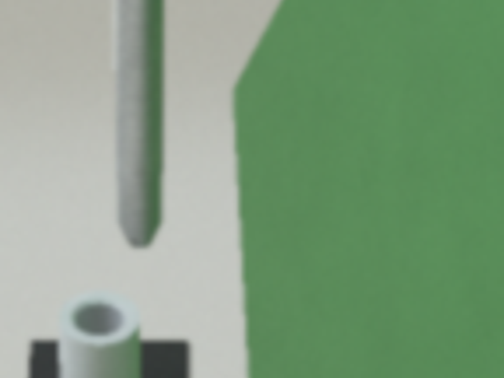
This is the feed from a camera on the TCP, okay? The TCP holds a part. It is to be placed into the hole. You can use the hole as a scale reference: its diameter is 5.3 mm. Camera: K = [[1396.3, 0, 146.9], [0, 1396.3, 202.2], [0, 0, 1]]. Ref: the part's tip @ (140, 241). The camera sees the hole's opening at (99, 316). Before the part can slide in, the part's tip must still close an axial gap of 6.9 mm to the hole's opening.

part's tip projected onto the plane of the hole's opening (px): (139, 292)
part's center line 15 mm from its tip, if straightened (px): (141, 120)
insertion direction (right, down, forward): [-0.01, 0.81, 0.59]

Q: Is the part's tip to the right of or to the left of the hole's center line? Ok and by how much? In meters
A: 0.0042 m right
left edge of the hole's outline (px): (74, 316)

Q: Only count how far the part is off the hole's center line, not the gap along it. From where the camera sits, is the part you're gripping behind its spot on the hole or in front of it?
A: Behind
